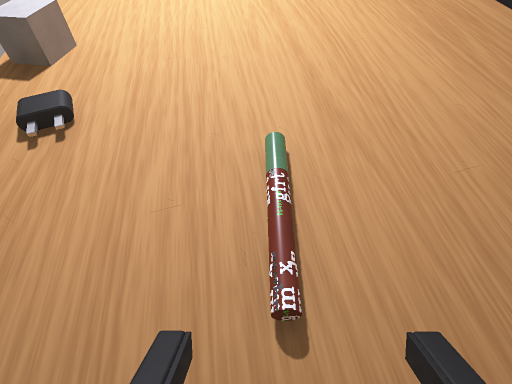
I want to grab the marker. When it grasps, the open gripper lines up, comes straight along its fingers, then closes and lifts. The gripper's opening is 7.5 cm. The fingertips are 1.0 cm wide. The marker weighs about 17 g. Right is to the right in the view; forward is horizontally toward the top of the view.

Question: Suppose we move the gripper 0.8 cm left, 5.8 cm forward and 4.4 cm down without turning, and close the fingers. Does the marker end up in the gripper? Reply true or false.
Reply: true

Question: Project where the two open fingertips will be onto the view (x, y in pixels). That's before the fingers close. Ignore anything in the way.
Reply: [205, 261] and [337, 260]

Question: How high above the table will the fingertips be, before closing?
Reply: 1.1 cm

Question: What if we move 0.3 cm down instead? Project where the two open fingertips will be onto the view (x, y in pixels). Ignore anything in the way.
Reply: [193, 346] and [402, 347]

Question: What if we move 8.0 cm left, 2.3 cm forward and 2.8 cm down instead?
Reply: [41, 312] and [197, 312]

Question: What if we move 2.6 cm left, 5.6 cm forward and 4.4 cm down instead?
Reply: [174, 265] and [305, 264]

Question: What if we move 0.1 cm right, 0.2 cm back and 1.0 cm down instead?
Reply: [199, 357] and [401, 359]

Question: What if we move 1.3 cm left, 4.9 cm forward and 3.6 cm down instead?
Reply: [192, 268] and [332, 268]
